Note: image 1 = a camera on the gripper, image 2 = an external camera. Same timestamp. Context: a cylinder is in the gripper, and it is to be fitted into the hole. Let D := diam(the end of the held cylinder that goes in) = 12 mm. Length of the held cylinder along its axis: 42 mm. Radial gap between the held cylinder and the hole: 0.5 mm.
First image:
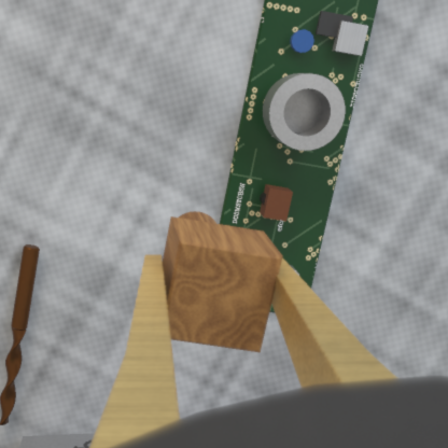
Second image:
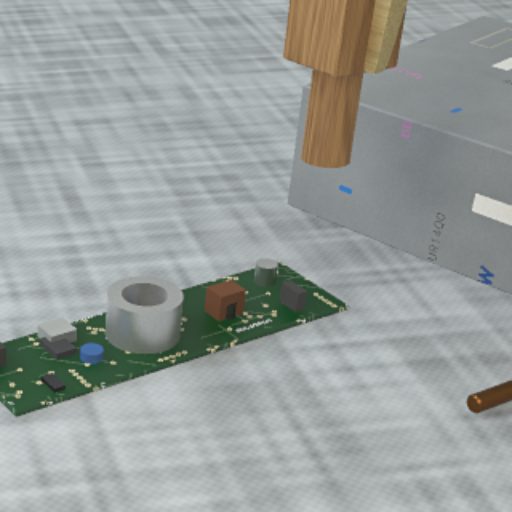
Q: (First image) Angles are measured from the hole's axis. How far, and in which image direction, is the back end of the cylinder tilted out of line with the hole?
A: 3° to the right

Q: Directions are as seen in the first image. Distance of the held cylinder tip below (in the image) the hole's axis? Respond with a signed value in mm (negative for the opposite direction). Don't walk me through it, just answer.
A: 25.7

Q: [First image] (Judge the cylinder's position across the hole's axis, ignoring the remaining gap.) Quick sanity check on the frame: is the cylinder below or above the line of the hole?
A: Below

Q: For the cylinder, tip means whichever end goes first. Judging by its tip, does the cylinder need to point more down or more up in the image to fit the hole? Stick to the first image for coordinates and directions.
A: down

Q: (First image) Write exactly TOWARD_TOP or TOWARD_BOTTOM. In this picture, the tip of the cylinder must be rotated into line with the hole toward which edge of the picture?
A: TOWARD_BOTTOM

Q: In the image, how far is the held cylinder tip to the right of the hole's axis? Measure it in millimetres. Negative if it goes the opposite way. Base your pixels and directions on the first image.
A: -33.8
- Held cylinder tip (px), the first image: (194, 236)
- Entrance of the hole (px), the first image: (307, 112)
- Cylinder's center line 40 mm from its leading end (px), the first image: (219, 294)
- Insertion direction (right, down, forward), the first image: [0.00, -0.23, 0.97]
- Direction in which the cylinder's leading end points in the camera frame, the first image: [-0.05, -0.29, 0.96]
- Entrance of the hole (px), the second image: (145, 294)
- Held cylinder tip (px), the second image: (325, 159)
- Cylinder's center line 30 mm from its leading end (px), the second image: (342, 38)
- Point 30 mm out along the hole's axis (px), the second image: (151, 194)
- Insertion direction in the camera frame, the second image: [0.00, 0.83, 0.55]
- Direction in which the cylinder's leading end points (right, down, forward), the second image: [-0.01, 0.87, 0.49]
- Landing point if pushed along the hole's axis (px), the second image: (302, 312)
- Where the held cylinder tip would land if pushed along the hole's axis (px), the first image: (183, 204)

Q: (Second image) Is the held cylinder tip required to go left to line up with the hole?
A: Yes

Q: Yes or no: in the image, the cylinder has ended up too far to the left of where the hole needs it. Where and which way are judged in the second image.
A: No
